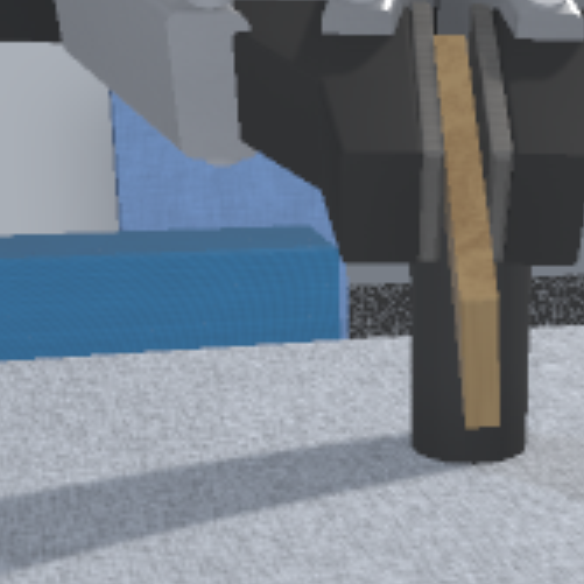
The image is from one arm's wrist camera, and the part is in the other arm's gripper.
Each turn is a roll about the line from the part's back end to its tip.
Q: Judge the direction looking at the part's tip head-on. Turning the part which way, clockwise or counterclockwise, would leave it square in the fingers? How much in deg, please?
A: Clockwise, 5°
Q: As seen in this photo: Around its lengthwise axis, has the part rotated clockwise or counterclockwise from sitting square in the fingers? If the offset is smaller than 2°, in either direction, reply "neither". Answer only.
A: Counterclockwise
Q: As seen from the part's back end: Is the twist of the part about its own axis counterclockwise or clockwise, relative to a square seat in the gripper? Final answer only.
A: Clockwise
